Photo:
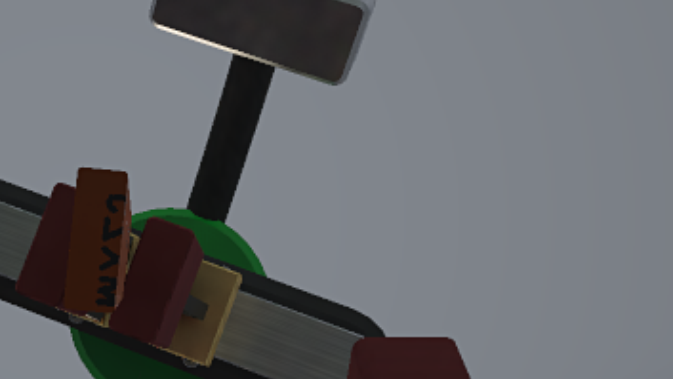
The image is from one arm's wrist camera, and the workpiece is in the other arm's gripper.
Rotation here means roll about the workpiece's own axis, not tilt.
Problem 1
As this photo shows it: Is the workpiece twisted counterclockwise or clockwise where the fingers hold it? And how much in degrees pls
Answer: counterclockwise, 14.7°

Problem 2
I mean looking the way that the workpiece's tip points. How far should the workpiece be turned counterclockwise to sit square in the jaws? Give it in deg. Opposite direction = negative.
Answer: 14.7

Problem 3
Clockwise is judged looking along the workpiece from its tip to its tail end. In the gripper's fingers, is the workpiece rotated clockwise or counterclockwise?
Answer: counterclockwise

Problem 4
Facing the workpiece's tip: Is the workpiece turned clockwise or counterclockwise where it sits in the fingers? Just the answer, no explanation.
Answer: counterclockwise
